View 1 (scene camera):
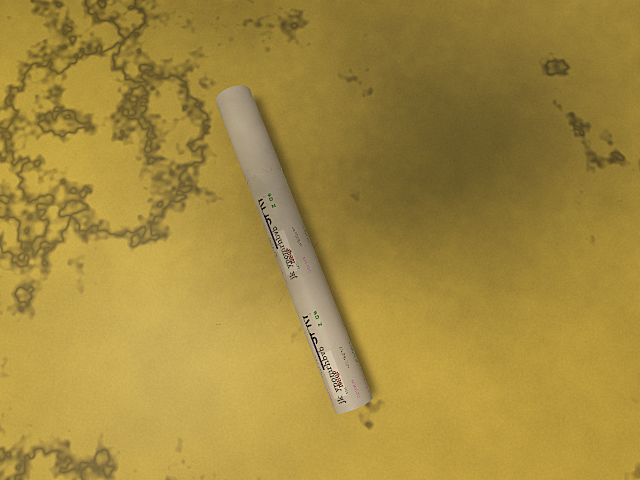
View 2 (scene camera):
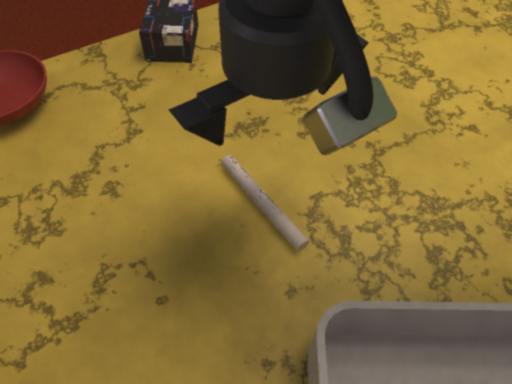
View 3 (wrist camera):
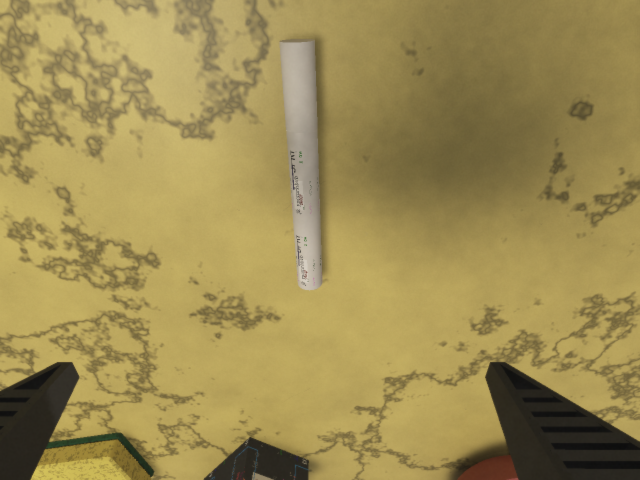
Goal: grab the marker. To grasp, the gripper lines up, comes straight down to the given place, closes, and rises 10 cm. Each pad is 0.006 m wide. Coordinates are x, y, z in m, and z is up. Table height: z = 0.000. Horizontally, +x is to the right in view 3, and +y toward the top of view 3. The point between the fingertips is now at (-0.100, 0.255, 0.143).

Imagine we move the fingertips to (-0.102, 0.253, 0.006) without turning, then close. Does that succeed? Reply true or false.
true
